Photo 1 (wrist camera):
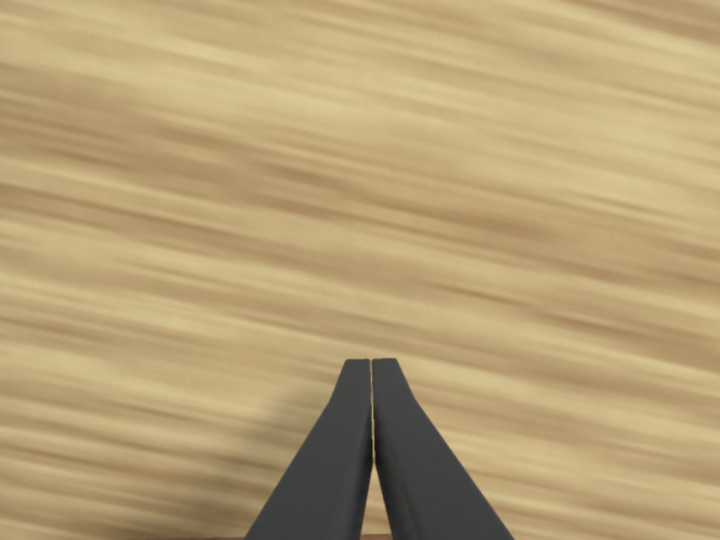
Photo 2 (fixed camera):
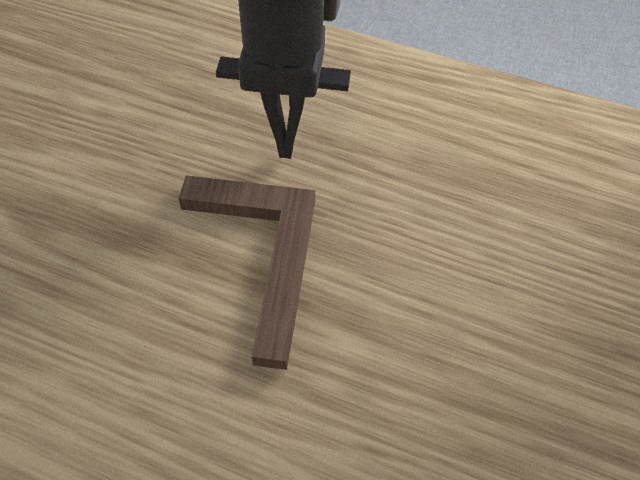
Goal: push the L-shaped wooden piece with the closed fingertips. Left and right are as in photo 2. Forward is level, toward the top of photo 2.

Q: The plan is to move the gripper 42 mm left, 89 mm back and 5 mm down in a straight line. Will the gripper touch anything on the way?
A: Yes.
